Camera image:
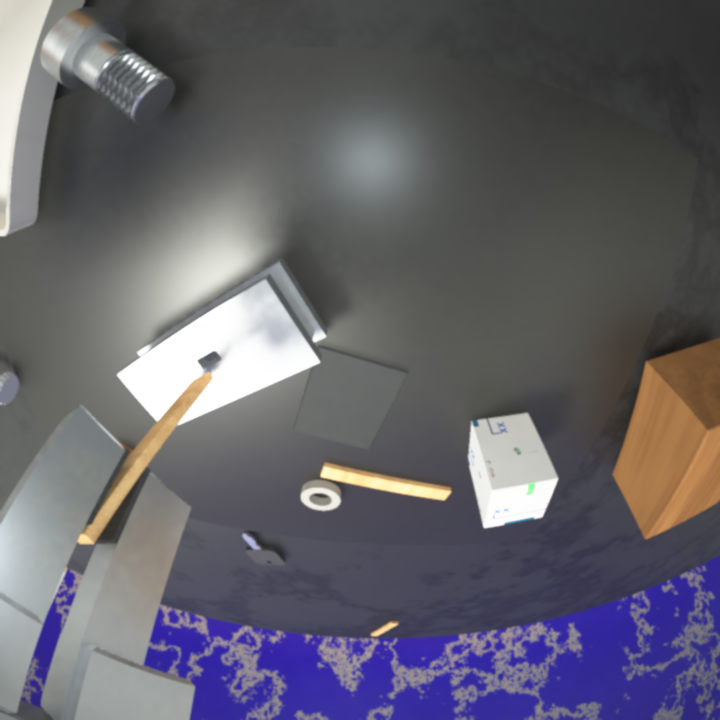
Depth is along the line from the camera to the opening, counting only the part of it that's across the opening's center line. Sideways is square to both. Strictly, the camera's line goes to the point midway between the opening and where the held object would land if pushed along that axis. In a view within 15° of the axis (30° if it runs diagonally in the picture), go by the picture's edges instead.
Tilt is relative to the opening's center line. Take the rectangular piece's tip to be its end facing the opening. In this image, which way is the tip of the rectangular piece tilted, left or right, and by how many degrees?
Right, 5 degrees
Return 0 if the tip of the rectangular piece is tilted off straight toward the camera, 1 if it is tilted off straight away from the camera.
1
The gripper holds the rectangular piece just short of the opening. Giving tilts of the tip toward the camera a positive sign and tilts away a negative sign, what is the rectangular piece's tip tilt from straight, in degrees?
-2°
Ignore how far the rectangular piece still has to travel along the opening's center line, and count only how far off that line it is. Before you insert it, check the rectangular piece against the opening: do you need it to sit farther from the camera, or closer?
Closer
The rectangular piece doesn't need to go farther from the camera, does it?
No, it doesn't.
